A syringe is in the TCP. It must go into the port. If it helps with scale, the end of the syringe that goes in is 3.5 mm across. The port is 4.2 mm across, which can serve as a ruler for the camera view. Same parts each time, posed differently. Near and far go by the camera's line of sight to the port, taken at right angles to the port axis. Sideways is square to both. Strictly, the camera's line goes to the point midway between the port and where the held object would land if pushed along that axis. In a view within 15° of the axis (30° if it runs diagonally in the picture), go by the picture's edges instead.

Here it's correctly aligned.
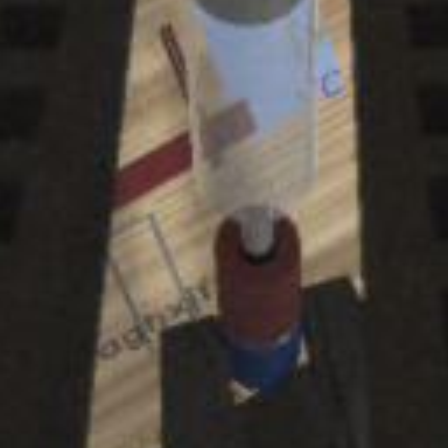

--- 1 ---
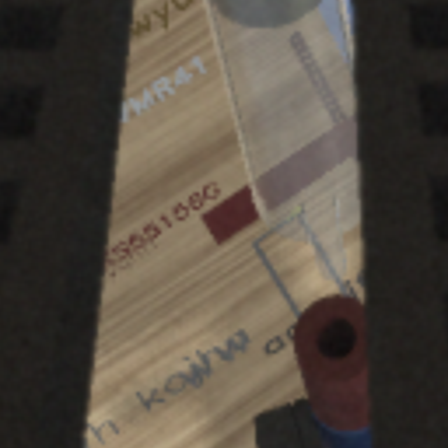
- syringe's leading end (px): x=332, y=267
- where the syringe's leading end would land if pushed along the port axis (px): x=342, y=307
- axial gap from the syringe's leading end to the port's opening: 9.1 mm

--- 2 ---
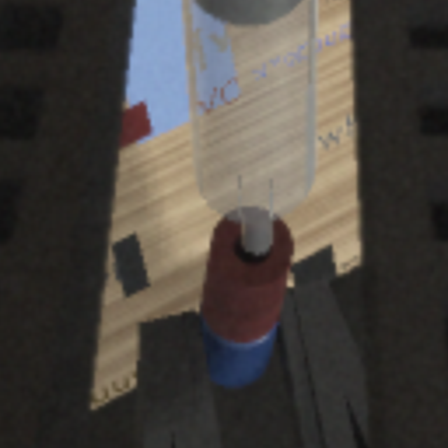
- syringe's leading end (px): x=257, y=241
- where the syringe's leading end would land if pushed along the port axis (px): x=250, y=272
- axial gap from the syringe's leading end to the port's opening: 6.3 mm

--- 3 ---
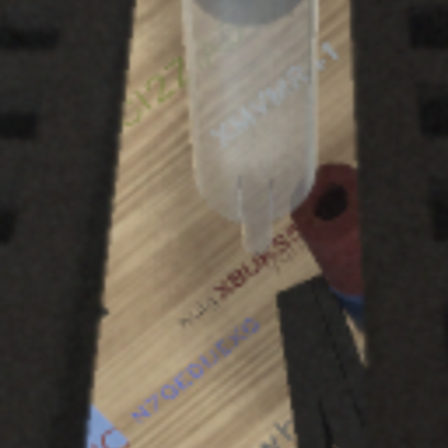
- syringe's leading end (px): x=257, y=241
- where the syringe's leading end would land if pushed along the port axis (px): x=276, y=272
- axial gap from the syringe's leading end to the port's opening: 6.6 mm

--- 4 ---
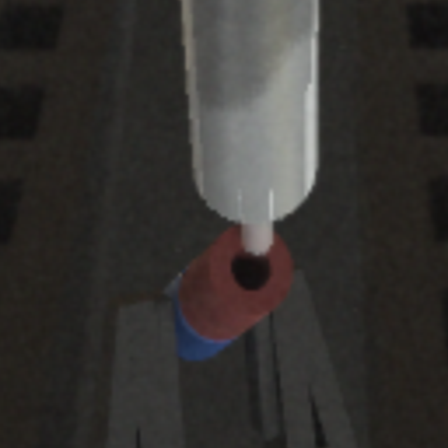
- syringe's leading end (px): x=257, y=241
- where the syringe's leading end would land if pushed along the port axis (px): x=252, y=245
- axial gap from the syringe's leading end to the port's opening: 1.6 mm

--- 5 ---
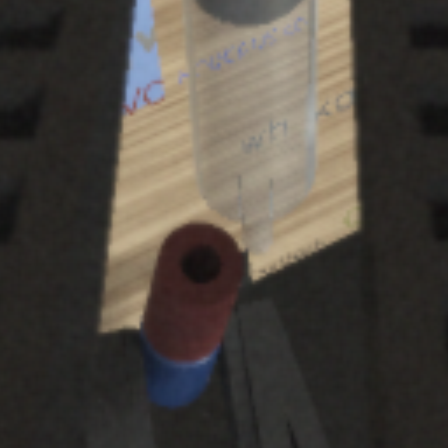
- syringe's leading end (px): x=257, y=241
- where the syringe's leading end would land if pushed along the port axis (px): x=252, y=256
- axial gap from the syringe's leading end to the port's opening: 3.1 mm

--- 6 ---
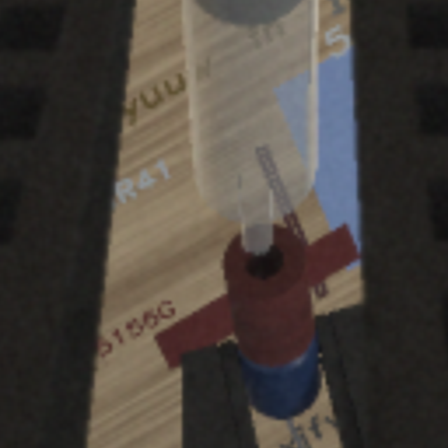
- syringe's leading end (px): x=257, y=241
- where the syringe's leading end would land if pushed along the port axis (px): x=264, y=288
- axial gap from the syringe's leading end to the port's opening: 8.1 mm

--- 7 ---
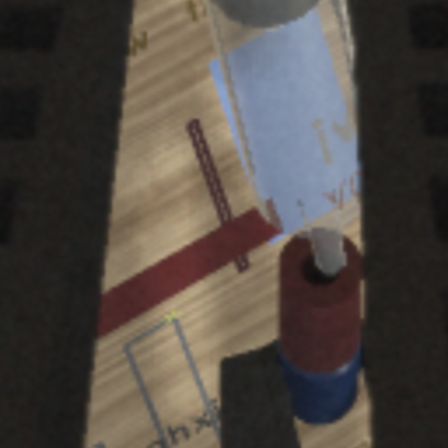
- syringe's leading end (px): x=330, y=261
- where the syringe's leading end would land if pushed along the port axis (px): x=330, y=284
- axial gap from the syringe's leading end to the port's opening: 4.2 mm
